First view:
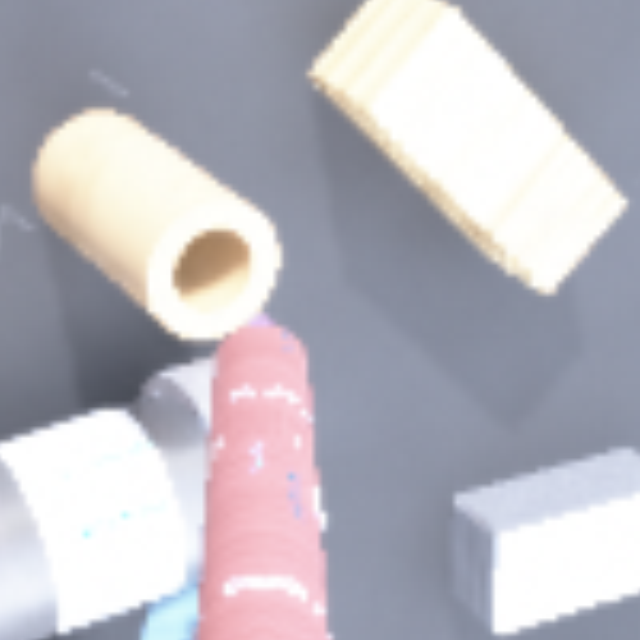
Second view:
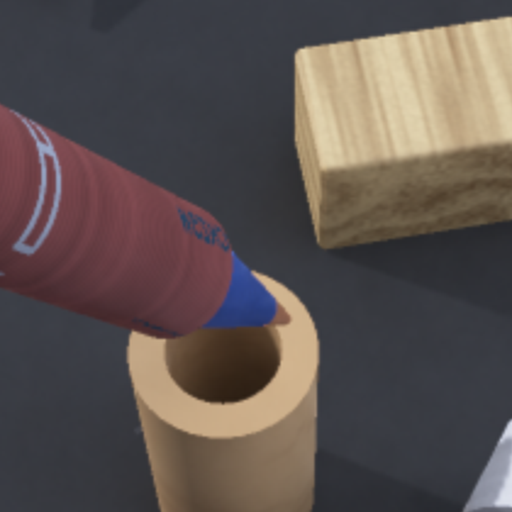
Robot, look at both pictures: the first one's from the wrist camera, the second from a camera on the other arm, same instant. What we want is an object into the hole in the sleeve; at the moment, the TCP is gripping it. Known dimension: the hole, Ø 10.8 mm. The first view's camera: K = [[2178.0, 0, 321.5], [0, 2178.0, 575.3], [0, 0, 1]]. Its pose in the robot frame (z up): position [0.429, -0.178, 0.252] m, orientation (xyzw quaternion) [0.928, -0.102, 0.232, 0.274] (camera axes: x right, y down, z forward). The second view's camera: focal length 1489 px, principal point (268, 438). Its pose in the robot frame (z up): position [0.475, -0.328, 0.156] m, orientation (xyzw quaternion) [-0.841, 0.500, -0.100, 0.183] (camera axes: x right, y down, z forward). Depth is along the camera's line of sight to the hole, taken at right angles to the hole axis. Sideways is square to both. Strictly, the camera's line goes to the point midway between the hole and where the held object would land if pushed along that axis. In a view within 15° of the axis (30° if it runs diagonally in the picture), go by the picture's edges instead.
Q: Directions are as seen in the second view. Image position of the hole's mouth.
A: (223, 350)
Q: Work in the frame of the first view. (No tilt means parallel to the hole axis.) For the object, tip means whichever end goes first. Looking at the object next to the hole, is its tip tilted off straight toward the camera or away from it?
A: Its tip is tilted off away from the camera.
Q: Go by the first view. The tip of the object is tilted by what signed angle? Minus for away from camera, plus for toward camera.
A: -27°
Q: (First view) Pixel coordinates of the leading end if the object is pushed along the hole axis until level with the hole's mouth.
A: (239, 300)
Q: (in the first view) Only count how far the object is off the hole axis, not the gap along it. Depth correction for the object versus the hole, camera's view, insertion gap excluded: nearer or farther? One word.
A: nearer
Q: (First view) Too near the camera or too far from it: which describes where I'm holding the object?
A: Too far from it.
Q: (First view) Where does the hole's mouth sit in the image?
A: (213, 270)
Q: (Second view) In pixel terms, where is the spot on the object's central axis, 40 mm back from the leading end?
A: (38, 215)
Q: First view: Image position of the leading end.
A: (259, 317)
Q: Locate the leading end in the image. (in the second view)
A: (285, 319)
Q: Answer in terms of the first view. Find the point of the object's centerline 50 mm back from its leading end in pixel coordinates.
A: (260, 448)
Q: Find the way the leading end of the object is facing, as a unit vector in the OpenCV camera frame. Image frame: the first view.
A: [-0.03, -0.37, 0.93]
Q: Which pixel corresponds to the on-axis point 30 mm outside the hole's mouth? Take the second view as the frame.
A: (205, 161)
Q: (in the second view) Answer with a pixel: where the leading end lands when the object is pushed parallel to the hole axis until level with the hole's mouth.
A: (286, 347)
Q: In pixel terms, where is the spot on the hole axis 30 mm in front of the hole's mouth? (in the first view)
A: (336, 368)
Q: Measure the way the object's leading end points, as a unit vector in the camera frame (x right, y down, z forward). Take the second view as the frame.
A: [0.41, 0.09, 0.91]
